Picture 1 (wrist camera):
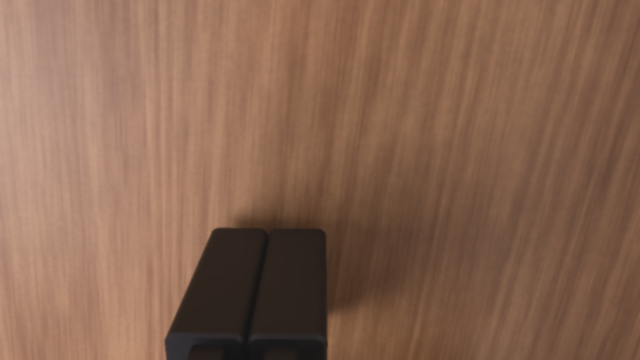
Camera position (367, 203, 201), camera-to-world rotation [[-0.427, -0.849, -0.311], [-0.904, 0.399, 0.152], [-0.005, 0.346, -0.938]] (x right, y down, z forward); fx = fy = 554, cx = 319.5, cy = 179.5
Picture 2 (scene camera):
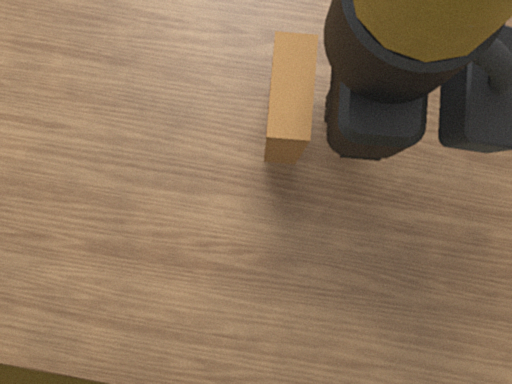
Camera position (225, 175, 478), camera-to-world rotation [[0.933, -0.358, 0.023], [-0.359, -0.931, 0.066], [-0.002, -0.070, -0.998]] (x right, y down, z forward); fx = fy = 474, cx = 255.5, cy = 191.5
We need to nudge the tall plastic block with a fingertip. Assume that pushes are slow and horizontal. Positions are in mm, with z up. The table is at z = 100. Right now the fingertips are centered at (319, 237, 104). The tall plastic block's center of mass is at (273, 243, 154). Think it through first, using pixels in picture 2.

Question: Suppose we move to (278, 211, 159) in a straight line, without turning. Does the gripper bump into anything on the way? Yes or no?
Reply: Path of the gripper's tip: (339, 109) to (311, 147)
Height above the table: 4 mm to 59 mm
After 57 mm, a finger hits the tall plastic block at (301, 138).
Answer: Yes
